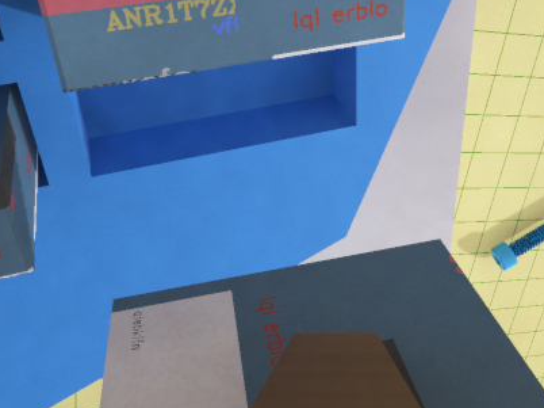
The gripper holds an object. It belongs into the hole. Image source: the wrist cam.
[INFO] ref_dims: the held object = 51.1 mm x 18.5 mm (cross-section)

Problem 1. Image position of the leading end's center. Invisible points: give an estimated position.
(288, 313)
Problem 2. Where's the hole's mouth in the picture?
(224, 102)
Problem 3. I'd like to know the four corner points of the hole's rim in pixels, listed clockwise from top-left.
(64, 75), (356, 29), (356, 125), (91, 177)
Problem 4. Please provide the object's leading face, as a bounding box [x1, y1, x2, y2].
[119, 241, 435, 385]
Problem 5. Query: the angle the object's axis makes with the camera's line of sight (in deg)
38°
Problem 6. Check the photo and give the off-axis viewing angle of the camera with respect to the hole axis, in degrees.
30°
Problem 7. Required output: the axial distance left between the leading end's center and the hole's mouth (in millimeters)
41 mm
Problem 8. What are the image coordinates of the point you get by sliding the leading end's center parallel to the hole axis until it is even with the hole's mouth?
(235, 174)
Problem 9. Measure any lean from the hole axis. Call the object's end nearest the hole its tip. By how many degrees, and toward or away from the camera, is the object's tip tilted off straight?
10 degrees, away from the camera.
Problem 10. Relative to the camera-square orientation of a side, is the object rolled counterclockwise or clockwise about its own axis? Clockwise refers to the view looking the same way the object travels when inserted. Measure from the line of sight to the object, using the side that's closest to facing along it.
clockwise
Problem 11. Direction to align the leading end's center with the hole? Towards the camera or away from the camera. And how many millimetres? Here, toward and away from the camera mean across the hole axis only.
towards, 17 mm
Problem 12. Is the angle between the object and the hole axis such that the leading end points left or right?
right
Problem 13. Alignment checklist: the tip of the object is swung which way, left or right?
right
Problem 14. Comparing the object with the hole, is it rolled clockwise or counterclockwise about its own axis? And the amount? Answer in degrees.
counterclockwise, 1°
